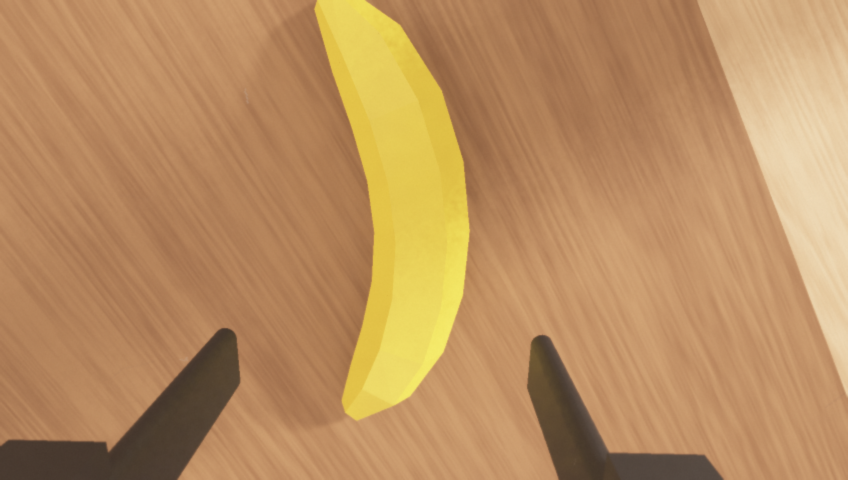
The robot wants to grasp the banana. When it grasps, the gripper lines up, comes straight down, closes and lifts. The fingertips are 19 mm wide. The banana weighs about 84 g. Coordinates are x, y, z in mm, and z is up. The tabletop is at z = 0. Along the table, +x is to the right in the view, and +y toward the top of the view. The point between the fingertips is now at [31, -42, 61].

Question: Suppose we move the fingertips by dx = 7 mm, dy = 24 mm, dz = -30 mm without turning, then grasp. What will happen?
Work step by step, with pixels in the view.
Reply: Open fingertips: [286, 243] and [534, 248]
Their height above the table: 31 mm
Way in: clear.
Between the pads: nothing. They close 2 mm short of it.
Answer: The fingers miss it, and close on air.

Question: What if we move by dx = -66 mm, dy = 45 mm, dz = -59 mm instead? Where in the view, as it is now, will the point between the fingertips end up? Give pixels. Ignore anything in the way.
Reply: [213, 167]

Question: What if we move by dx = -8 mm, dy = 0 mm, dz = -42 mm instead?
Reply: [370, 301]

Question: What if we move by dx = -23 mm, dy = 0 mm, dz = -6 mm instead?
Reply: [304, 350]
